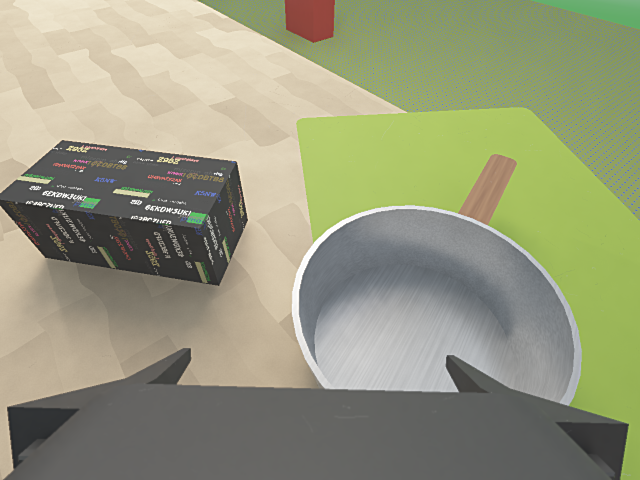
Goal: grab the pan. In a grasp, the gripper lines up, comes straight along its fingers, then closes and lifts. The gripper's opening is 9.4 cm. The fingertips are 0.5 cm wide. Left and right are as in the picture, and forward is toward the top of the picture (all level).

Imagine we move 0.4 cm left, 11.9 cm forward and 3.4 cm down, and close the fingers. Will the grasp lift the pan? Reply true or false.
false

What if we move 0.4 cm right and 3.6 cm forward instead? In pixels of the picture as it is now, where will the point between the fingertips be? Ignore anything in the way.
(326, 277)

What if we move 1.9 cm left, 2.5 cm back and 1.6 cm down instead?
(264, 443)
